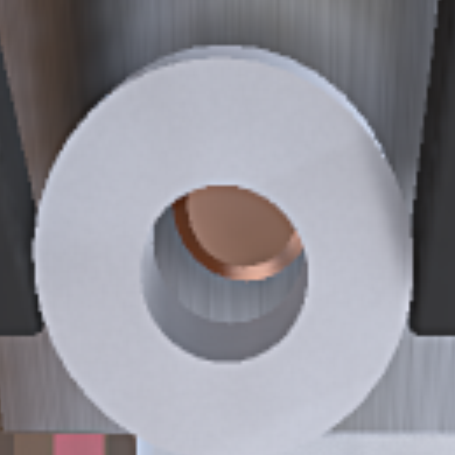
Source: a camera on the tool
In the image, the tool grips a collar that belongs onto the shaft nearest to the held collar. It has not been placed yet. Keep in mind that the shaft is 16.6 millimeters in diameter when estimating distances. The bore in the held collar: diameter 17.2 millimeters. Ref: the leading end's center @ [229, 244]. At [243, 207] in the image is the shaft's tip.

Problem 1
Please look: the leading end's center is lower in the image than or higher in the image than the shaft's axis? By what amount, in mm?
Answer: Lower, 3.3 mm
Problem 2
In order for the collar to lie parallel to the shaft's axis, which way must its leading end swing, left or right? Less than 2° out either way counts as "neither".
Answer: neither
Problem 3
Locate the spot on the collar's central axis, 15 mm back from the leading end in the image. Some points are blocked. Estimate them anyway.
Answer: [224, 274]
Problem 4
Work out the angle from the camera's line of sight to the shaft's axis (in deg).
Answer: 10°
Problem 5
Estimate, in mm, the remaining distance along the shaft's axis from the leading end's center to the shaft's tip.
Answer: Hard to tell when looking along the axis: roughly 0 to 12 mm. A look from the side would help.
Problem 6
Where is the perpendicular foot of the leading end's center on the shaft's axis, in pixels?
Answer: [242, 212]
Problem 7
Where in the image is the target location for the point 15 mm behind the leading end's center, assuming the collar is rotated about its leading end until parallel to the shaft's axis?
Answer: [222, 274]
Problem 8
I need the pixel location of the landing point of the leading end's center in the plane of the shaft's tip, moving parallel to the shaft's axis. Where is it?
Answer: [230, 238]
